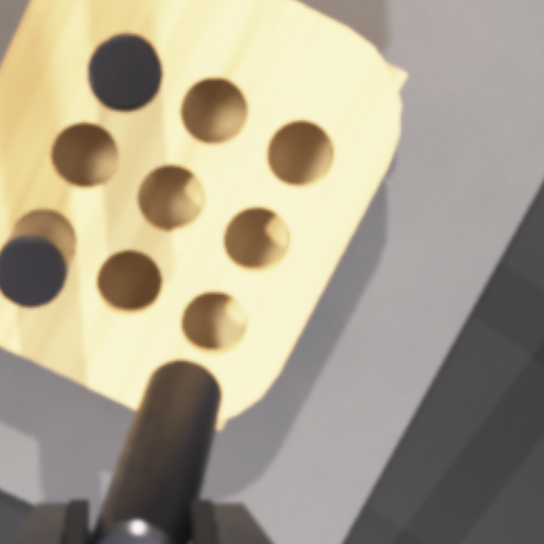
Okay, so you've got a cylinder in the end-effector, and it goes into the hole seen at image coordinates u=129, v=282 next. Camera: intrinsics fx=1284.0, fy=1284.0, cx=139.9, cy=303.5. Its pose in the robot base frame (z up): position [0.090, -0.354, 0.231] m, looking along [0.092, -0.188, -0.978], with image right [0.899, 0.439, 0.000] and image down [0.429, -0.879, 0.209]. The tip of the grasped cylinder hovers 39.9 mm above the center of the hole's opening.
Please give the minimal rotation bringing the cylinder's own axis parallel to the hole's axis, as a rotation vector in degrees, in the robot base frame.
[-14, 4, 0]
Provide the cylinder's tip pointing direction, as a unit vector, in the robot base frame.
[0.06, 0.25, -0.97]
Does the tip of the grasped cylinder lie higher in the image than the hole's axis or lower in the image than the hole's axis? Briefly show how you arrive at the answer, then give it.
Tip at (184, 391), hole at (129, 282)
Gap along the axis ≈ 39.9 mm
Pushed straight in, it lands at (176, 326)
Its miss has a component of 43.6 px toward the bottom of the picture
Scale that way ≈ 5.85 px/mm
Offset = 43.6 / 5.85 = 7.5 mm
=> lower
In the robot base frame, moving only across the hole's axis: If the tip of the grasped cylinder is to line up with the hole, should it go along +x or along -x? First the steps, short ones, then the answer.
Move right ≈ -7.9 mm, along [0.90, 0.44, 0.00]
Move toward the bottom of the picture ≈ -7.5 mm, along [0.44, -0.90, 0.00]
x: -7.9 × 0.9 + -7.5 × 0.44 = -10.4 mm
=> -x
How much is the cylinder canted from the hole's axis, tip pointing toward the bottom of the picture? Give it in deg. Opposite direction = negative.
-11
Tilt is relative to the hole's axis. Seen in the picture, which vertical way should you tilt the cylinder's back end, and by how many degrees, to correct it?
Up, 11°
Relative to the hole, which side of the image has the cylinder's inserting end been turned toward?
Right
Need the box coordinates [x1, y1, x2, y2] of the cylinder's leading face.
[151, 361, 217, 421]
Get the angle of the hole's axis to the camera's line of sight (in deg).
11
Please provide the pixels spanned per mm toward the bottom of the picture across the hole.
5.9
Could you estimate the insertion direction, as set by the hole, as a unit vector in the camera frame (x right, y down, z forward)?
[0.00, -0.21, 0.98]
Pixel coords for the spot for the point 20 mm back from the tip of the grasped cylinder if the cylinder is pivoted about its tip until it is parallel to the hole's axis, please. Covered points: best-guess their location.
(189, 437)
